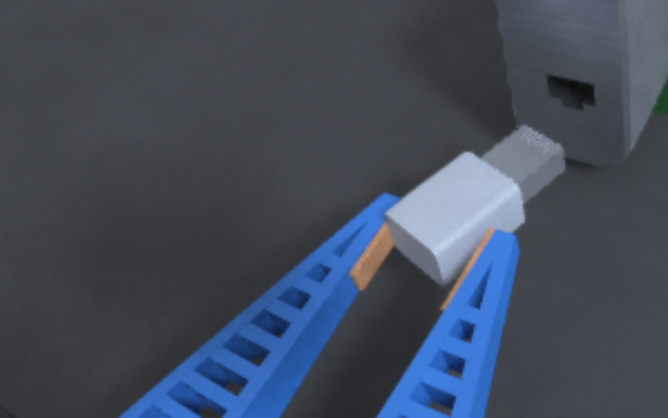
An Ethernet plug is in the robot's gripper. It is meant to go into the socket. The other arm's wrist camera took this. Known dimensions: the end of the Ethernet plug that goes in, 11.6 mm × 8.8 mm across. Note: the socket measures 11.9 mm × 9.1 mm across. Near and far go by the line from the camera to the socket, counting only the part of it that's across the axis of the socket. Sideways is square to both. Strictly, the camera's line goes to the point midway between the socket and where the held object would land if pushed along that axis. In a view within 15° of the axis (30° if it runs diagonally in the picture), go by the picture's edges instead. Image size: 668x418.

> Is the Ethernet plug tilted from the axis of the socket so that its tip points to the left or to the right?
Right
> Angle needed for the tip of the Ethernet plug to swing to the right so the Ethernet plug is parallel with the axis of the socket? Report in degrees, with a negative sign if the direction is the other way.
-17.3
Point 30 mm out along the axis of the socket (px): (514, 180)
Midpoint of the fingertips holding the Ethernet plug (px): (449, 221)
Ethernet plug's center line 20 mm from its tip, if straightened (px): (504, 212)
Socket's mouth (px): (571, 90)
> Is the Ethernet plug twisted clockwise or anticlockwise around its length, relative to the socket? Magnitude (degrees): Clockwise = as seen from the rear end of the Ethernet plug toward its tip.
0.0 degrees
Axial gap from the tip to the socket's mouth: 18.0 mm
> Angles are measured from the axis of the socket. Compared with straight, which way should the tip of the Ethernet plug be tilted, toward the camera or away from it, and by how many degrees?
Away from the camera, 7.4°
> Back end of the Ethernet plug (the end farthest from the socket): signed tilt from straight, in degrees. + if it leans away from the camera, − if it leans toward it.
7.4°
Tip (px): (545, 146)
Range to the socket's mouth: 17.6 cm
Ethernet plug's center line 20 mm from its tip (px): (478, 199)
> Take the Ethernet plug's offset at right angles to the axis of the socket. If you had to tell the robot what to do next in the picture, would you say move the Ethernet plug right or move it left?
I'd say move it left.
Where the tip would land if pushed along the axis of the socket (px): (577, 94)
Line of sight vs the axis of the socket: 47.4 degrees
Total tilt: 18.8 degrees
